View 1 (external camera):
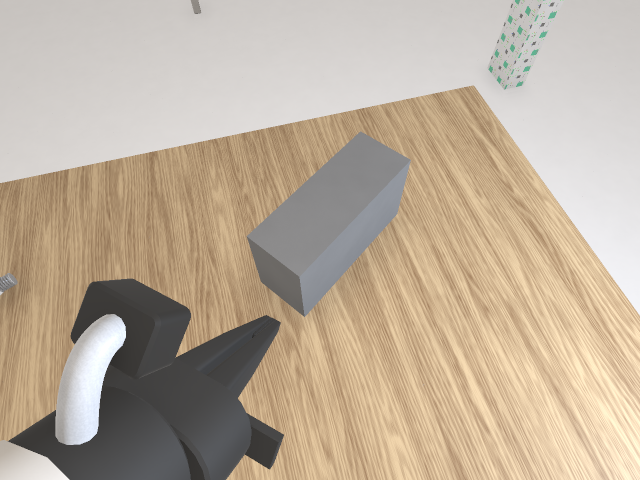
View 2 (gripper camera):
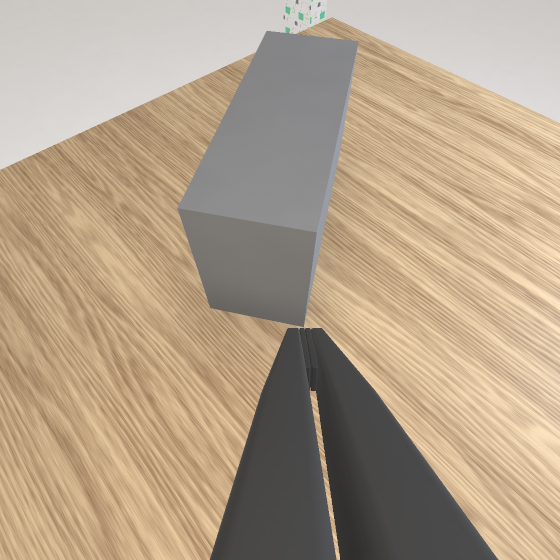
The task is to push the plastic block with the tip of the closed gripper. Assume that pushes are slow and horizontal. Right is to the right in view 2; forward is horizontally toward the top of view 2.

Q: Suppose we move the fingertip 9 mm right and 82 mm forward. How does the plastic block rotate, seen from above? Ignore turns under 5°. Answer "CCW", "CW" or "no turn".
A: CCW

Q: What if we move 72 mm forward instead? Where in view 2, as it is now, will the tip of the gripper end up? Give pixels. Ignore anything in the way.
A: (299, 201)

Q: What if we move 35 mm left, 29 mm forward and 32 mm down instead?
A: (227, 309)
